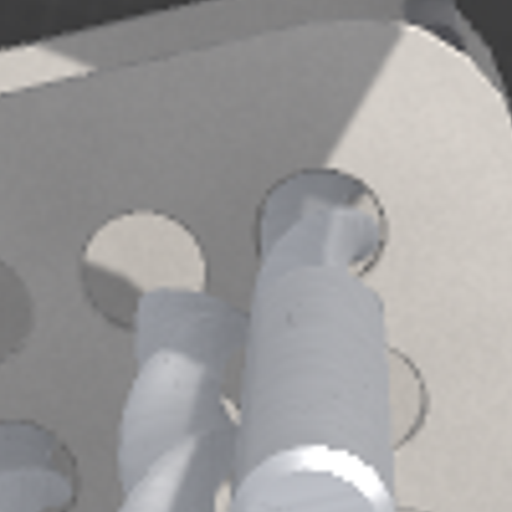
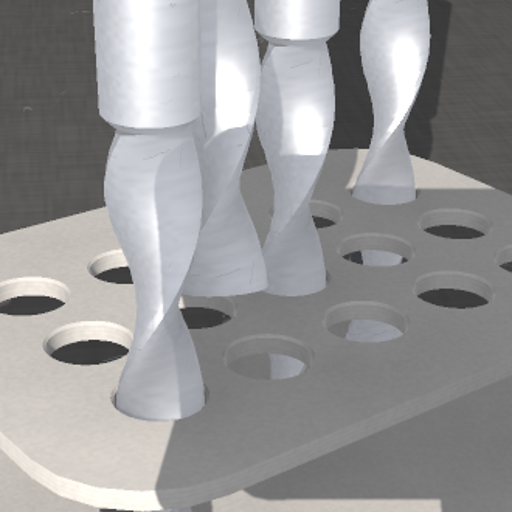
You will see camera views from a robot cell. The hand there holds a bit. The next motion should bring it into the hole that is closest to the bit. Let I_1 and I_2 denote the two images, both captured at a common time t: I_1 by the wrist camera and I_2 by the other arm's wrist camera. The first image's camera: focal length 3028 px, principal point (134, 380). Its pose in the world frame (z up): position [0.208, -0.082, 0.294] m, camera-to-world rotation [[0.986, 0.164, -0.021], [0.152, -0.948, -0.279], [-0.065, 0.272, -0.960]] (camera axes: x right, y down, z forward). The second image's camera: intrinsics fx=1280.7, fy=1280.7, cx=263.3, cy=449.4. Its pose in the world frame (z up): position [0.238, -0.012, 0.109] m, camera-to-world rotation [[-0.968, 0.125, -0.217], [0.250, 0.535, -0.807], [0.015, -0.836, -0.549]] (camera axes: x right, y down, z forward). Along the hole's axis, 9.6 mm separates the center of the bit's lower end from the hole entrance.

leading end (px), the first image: (197, 318)
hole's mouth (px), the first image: (143, 273)
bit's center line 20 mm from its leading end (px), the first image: (190, 401)
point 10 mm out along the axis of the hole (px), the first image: (135, 301)
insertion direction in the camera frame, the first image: [0.07, -0.27, 0.96]
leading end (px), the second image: (224, 288)
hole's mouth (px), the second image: (268, 356)
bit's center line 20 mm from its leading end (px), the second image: (215, 124)
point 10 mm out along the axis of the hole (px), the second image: (269, 284)
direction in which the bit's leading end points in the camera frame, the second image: [0.04, 0.87, 0.49]
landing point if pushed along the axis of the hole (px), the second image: (224, 358)
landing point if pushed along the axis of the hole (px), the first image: (202, 291)
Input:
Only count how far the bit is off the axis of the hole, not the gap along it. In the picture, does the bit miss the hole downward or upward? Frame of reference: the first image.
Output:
It misses downward in the picture.
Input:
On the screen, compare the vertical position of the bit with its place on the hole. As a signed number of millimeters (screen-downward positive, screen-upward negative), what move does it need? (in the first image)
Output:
-1.5 mm
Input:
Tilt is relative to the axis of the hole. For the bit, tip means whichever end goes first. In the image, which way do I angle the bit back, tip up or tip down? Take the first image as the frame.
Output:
Tip down
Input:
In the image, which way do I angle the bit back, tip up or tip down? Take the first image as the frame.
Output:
Tip down
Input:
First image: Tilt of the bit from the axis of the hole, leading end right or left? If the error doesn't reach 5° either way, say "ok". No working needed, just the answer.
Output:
ok
